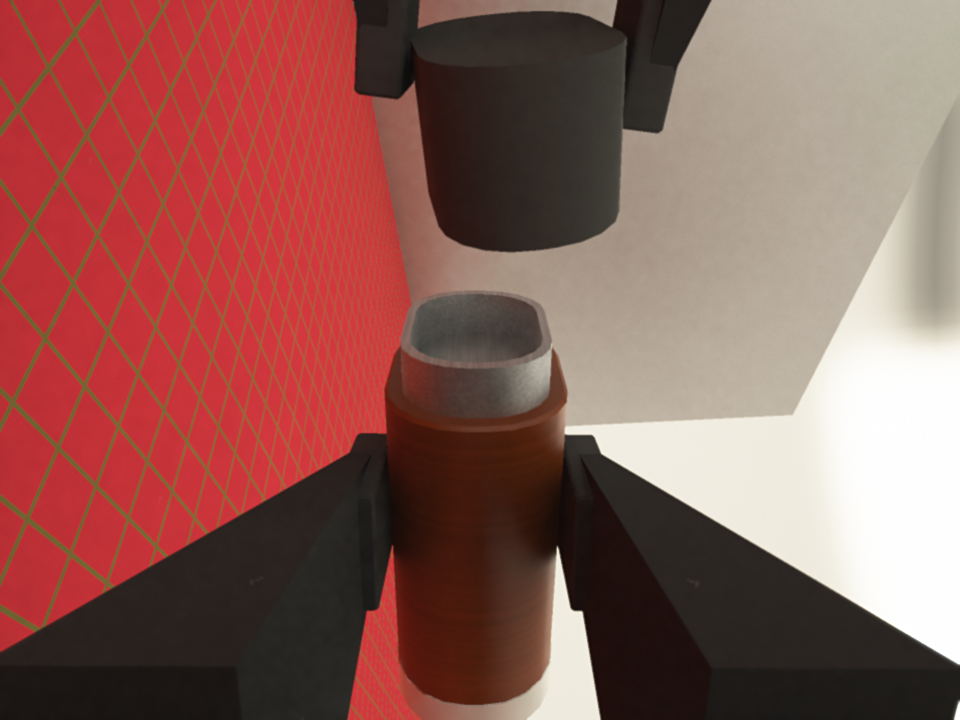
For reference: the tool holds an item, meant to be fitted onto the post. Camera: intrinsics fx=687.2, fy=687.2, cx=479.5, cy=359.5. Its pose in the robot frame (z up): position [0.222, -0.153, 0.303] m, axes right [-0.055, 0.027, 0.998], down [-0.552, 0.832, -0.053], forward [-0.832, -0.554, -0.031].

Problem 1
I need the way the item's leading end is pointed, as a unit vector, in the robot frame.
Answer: [-0.93, 0.37, 0.02]
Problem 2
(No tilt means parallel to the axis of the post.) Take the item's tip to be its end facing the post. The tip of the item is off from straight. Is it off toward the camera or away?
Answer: away
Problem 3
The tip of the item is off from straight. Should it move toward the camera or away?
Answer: toward
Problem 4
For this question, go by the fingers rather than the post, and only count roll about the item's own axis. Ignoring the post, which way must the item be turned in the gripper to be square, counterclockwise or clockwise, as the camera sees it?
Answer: It must be turned clockwise in the gripper.
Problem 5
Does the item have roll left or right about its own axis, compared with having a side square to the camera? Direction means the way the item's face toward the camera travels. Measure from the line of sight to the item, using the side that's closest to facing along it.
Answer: right
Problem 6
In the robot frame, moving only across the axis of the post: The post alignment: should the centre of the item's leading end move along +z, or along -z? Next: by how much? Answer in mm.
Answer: 6 mm -z
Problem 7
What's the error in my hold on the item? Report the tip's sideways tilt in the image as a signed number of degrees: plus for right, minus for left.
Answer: 4.5°
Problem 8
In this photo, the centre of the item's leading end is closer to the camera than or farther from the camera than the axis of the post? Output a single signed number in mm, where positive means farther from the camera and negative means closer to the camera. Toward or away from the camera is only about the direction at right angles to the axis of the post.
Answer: 5
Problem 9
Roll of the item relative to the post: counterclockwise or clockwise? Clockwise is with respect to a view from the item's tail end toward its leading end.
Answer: counterclockwise
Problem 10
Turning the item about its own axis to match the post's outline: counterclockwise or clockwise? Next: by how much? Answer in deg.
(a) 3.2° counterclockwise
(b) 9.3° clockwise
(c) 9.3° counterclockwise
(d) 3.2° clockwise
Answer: b
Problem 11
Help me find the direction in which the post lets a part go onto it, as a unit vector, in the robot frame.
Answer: [-0.84, 0.53, -0.07]
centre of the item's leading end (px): (517, 198)
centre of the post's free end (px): (476, 324)
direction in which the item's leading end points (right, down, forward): [0.08, 0.82, 0.57]
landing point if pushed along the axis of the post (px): (514, 314)
